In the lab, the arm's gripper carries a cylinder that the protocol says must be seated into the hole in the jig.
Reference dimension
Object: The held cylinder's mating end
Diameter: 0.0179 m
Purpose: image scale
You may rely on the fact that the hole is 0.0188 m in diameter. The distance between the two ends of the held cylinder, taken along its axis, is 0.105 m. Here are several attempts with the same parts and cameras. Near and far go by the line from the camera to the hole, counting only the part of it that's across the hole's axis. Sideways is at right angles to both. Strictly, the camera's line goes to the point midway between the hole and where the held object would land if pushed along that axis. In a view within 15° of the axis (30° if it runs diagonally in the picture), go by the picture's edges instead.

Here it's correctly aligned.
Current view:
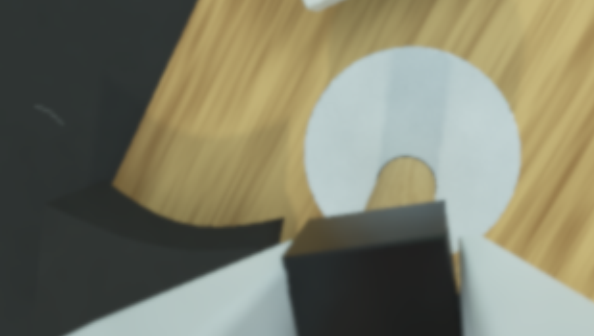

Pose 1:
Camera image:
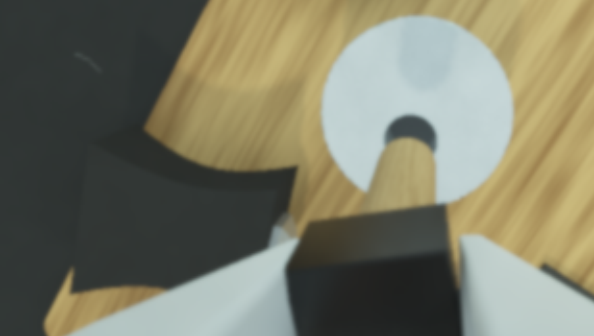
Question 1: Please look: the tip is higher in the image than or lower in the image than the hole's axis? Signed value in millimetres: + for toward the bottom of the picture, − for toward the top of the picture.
2.2

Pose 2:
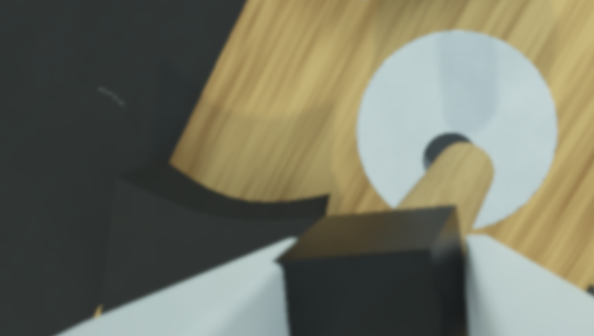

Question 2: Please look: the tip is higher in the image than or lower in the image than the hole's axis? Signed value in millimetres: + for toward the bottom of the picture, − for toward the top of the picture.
0.3

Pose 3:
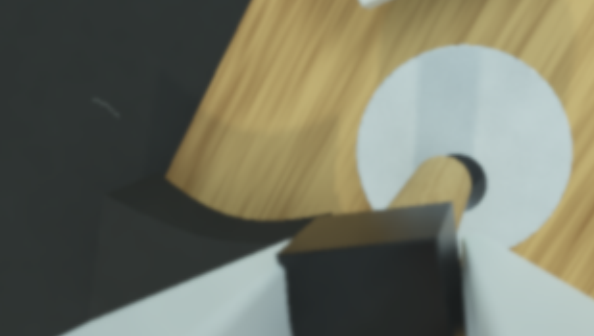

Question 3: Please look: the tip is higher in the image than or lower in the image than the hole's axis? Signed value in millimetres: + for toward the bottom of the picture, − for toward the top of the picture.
0.0

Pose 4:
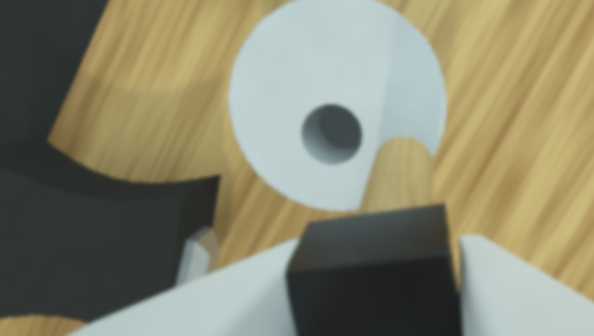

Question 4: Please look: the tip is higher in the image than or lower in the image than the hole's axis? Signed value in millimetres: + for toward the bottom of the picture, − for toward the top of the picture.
8.9

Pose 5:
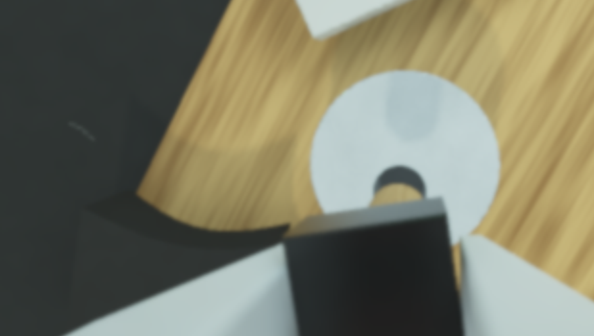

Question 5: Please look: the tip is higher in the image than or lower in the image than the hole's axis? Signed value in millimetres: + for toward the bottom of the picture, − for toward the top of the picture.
1.7

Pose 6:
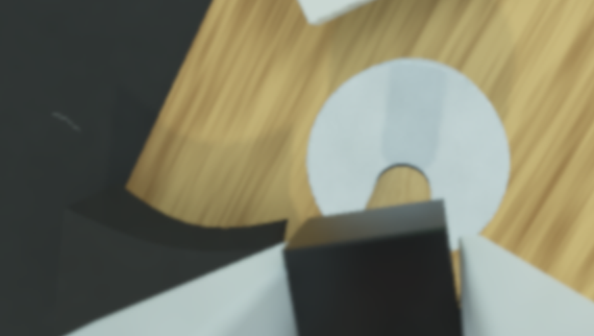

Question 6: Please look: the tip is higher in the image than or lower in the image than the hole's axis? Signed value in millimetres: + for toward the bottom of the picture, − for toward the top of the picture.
-1.6

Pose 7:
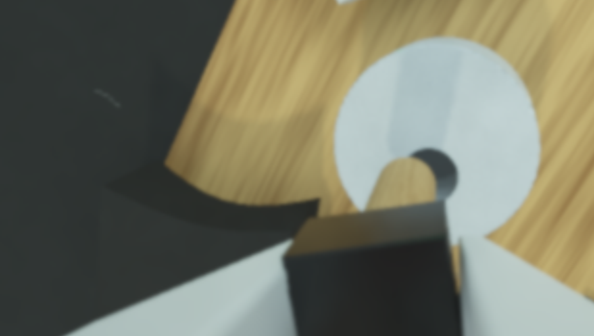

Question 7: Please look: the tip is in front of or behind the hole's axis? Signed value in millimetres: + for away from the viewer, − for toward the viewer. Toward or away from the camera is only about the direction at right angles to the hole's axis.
2.5
